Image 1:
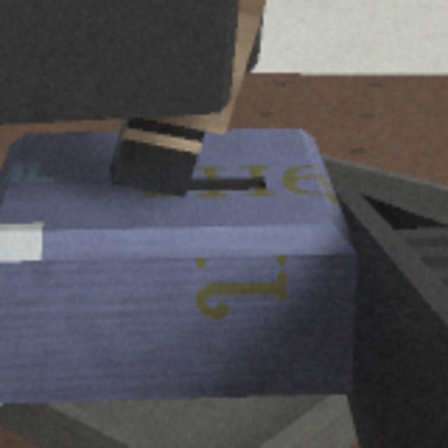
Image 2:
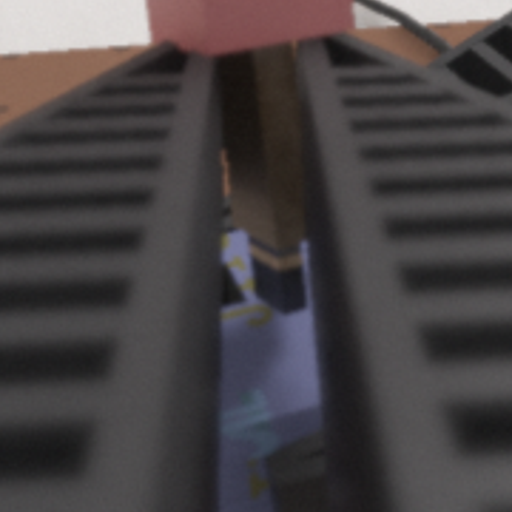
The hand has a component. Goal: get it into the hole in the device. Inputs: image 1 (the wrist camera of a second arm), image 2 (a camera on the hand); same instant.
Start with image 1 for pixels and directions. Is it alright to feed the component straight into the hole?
Not yet. Swing the component's rear end 16° left, pivoting on its tip. Turn it 8° clockwise, as seen from its rear end. Move the component 7 mm right and 4 mm to the far side. Then guide it straight in.

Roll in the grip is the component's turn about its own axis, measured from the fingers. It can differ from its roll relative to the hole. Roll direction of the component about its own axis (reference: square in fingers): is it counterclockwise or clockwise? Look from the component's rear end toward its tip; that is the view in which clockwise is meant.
counterclockwise

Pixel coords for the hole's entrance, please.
[225, 183]

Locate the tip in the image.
[146, 185]

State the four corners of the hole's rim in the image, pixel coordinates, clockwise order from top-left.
[187, 179], [262, 177], [264, 188], [187, 190]

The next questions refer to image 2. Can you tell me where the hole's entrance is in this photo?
[222, 285]

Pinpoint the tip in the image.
[281, 303]

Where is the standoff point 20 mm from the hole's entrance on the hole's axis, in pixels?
[206, 110]

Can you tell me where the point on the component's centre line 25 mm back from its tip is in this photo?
[251, 50]

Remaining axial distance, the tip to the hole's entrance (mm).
2 mm

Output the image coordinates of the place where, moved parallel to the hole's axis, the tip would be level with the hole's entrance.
[282, 316]

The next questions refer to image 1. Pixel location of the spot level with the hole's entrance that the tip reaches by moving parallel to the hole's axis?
[147, 200]

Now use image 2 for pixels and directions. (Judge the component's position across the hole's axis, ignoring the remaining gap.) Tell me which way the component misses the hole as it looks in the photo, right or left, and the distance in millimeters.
Right, 6 millimeters

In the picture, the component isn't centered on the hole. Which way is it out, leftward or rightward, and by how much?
Rightward, 6 mm

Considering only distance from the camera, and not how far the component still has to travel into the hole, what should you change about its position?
Move it farther from the camera

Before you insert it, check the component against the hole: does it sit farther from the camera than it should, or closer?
Closer
